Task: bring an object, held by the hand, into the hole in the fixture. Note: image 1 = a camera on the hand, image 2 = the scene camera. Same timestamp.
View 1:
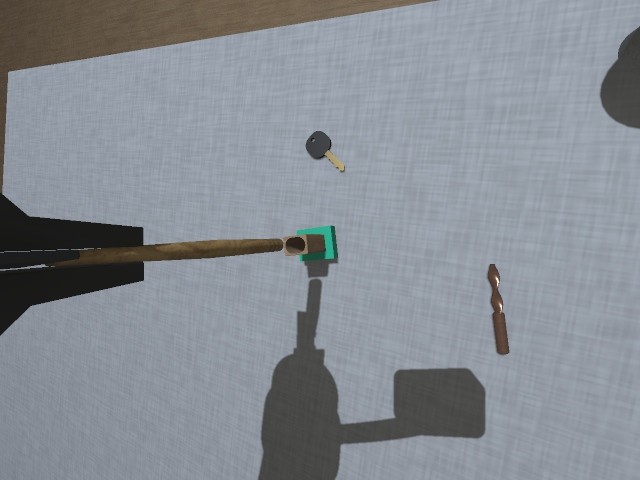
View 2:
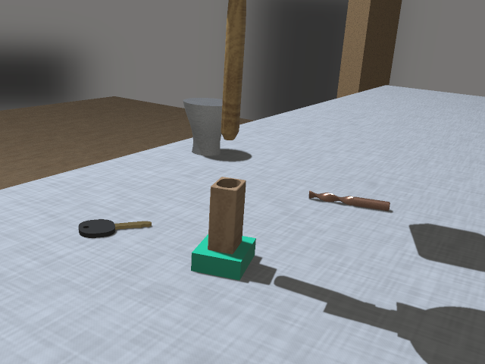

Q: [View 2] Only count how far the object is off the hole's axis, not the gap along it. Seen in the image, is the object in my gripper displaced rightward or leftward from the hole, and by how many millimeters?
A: Leftward, 1 mm

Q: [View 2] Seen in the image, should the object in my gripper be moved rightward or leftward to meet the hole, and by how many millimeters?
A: Rightward, 1 mm

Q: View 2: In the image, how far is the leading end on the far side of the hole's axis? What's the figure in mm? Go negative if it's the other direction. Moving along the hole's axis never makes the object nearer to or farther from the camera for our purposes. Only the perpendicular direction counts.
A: 0

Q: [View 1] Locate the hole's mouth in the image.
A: [295, 245]

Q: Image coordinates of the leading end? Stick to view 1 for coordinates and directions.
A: [278, 245]

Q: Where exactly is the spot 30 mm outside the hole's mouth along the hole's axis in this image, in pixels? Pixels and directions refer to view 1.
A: [274, 246]

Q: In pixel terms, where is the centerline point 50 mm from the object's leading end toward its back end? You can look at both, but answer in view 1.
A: [229, 248]

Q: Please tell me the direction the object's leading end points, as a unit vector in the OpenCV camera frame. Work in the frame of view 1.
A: [0.38, -0.01, 0.93]

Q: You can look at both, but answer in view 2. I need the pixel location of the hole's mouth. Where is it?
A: [228, 183]

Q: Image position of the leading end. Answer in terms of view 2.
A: [229, 138]

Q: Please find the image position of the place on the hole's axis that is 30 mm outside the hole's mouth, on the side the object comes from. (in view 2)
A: [231, 131]

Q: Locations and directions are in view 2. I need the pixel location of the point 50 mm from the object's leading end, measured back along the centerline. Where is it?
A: [235, 45]

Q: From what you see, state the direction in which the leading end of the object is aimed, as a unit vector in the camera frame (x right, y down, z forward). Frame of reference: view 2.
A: [-0.06, 0.95, 0.31]

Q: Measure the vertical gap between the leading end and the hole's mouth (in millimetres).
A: 26 mm

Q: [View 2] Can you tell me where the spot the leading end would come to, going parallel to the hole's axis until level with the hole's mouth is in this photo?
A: [227, 182]

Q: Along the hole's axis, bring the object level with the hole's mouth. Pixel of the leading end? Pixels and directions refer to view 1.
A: [295, 244]
